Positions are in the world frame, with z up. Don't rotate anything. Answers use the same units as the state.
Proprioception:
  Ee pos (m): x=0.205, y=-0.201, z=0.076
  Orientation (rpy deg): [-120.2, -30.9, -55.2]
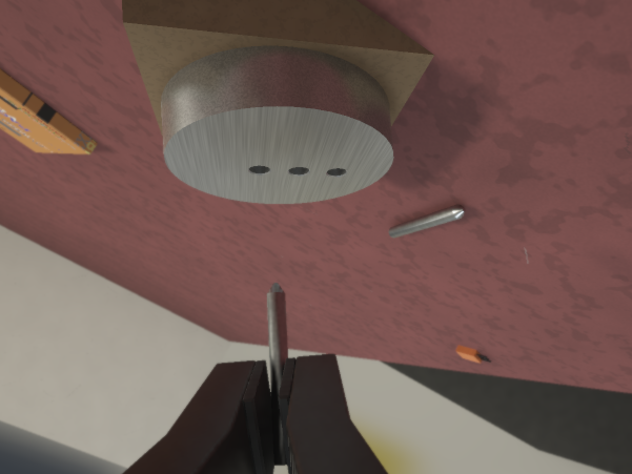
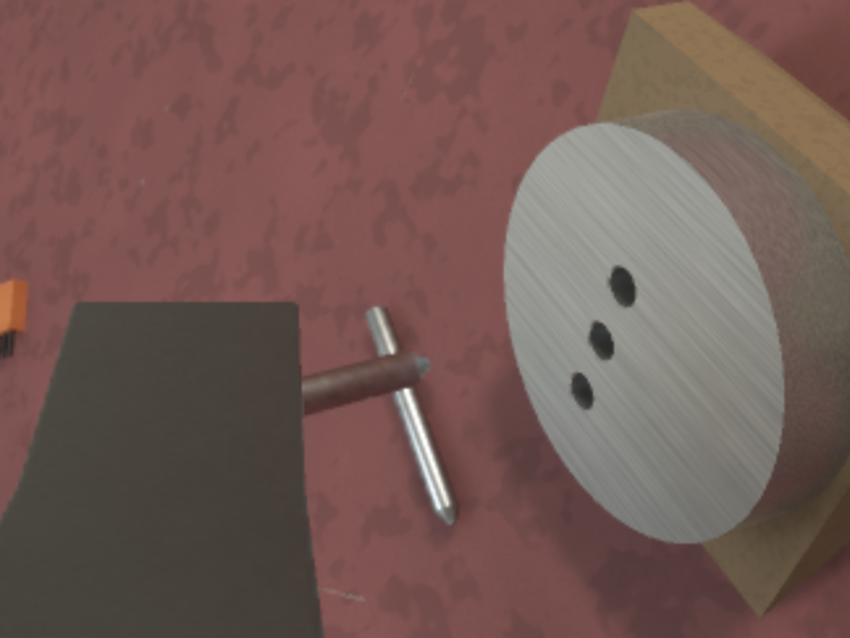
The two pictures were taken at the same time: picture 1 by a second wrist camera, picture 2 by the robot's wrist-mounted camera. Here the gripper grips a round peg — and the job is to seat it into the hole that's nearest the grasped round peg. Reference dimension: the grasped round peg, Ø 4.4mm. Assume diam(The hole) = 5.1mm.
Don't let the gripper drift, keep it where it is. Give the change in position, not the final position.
x=0.000, y=0.000, z=0.000

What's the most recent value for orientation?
[-120.2, -30.9, -55.2]
